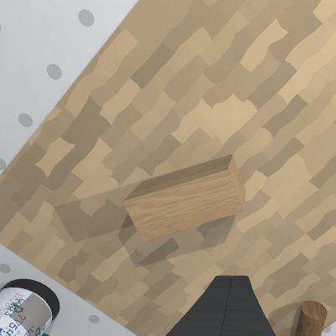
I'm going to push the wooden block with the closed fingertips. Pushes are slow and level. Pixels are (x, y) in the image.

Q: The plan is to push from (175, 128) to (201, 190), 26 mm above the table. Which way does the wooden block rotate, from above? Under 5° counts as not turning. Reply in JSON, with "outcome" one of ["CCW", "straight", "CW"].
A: {"outcome": "CW"}
